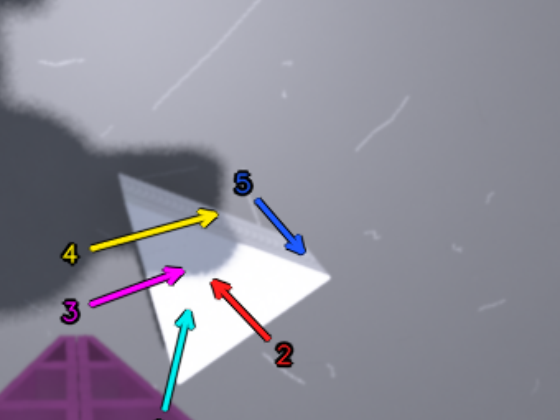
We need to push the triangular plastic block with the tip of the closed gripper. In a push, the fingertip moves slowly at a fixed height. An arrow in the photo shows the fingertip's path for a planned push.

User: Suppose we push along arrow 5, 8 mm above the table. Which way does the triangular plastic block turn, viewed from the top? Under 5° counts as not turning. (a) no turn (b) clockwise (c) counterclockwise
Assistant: b
